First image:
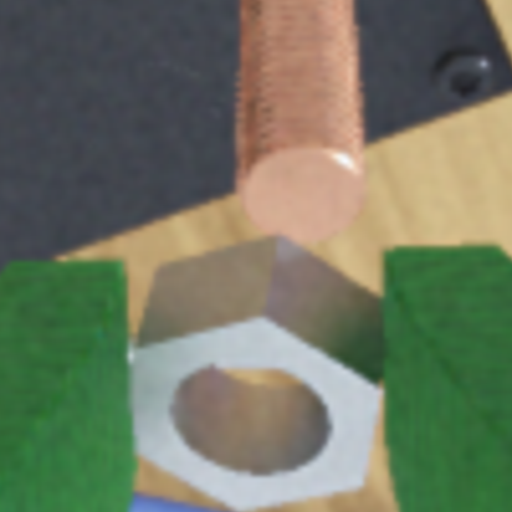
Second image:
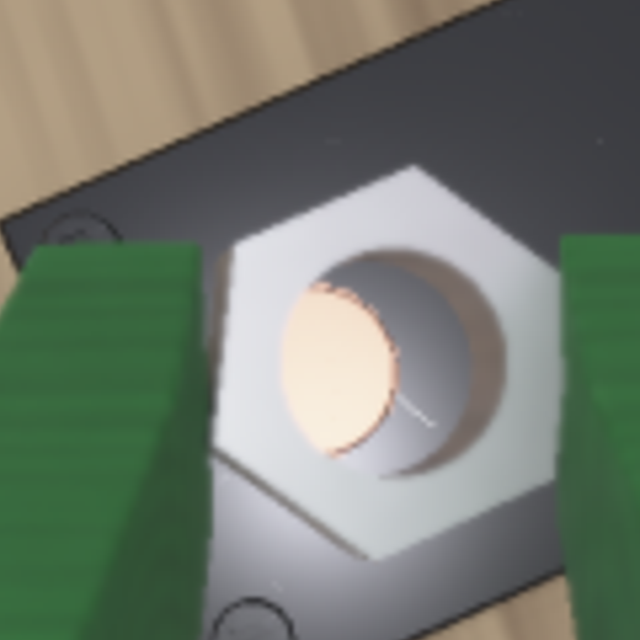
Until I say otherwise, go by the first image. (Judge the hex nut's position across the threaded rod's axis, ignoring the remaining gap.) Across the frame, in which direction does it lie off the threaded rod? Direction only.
left
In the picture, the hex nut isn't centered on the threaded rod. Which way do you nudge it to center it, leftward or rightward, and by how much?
Rightward, 3.3 mm
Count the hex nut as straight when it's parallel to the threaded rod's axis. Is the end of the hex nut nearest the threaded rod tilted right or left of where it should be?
right
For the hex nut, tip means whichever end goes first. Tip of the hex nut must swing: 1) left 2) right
1
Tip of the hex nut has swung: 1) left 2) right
2
